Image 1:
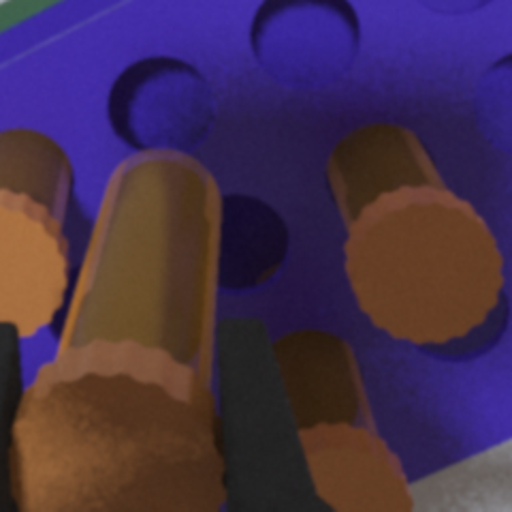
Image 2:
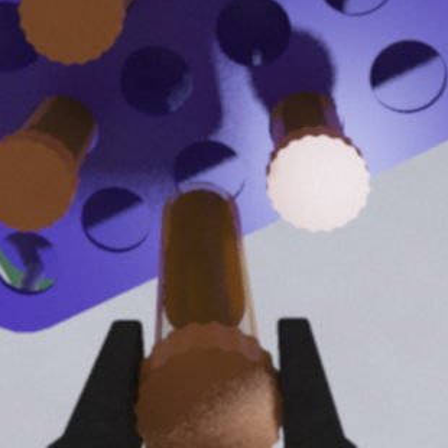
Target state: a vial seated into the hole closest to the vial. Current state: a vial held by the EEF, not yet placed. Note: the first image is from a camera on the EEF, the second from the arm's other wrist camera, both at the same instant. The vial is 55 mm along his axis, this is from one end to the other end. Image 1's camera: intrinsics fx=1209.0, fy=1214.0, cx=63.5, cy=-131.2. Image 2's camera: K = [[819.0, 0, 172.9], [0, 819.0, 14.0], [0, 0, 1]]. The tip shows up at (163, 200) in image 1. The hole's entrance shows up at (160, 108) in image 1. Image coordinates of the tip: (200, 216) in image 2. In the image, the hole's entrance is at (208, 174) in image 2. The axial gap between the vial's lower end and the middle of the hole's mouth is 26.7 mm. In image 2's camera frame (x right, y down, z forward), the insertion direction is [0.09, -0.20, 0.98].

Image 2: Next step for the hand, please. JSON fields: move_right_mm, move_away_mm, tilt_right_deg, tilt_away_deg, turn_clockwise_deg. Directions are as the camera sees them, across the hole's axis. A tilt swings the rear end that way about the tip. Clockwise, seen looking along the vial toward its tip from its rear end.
{"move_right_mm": 0.5, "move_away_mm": 2.7, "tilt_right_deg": -4, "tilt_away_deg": 1, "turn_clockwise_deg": 0}
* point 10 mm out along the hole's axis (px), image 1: (161, 132)
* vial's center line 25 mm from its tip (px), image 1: (145, 298)
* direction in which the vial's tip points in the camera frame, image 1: [0.15, -0.14, 0.98]
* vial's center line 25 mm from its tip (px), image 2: (203, 285)
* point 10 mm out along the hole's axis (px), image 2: (206, 193)
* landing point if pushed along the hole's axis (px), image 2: (207, 162)
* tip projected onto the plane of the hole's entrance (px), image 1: (162, 127)
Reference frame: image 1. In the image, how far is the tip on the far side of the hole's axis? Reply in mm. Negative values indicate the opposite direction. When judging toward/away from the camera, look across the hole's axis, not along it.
2.8
